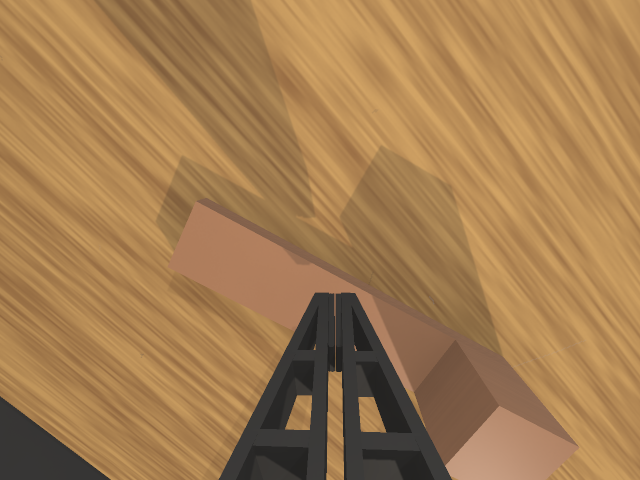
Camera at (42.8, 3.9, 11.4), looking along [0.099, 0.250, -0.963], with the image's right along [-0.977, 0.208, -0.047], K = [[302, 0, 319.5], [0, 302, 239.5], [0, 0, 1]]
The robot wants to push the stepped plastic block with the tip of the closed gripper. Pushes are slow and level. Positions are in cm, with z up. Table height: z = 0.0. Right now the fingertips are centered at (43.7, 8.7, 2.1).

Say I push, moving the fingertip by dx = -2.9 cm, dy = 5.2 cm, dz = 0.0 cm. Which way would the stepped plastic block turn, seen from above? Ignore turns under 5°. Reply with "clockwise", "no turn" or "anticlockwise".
no turn

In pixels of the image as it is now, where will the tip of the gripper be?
(439, 417)
